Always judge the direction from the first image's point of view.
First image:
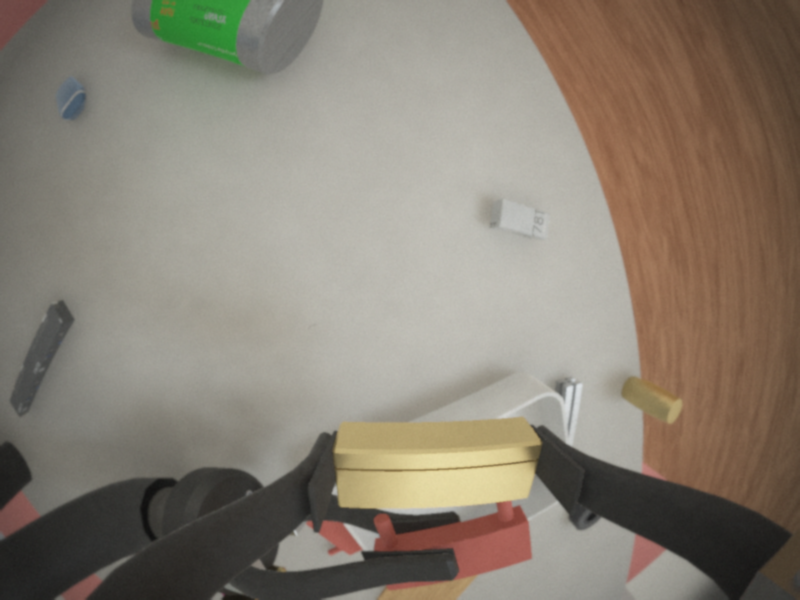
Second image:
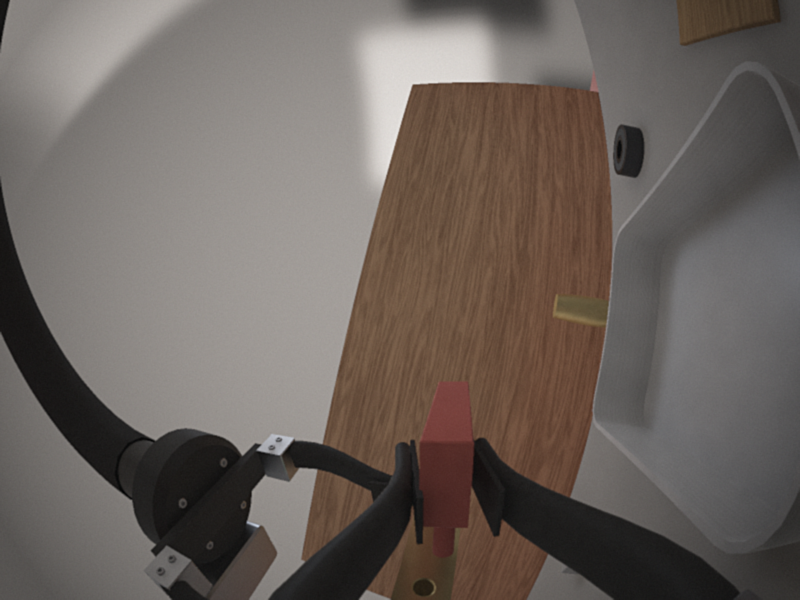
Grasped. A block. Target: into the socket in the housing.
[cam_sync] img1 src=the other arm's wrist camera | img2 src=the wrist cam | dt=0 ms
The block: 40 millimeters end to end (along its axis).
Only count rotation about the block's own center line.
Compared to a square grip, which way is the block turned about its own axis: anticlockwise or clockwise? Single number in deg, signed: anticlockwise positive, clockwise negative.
+11
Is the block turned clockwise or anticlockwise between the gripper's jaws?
anticlockwise
